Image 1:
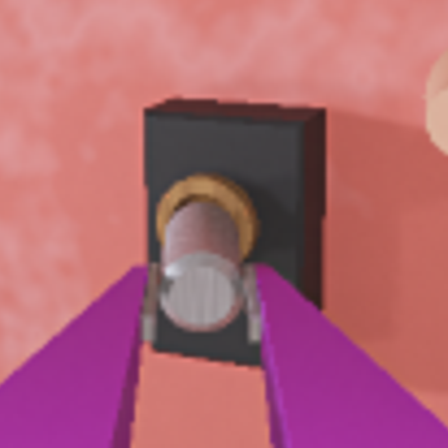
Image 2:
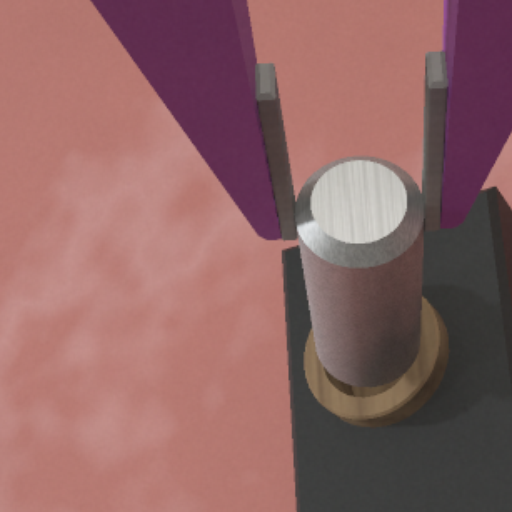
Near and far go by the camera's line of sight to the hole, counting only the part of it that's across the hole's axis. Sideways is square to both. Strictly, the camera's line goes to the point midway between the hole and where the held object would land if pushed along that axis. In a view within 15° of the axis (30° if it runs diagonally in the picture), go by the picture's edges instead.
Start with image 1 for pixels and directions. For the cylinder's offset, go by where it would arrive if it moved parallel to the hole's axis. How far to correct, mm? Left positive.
1 mm

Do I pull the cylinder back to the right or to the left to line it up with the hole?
left

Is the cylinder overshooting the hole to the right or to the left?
right

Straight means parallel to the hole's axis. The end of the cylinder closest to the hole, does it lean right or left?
It leans left.

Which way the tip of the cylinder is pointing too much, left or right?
It points too much to the left.

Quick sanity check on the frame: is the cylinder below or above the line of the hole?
Below

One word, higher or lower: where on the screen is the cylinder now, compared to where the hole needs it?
lower
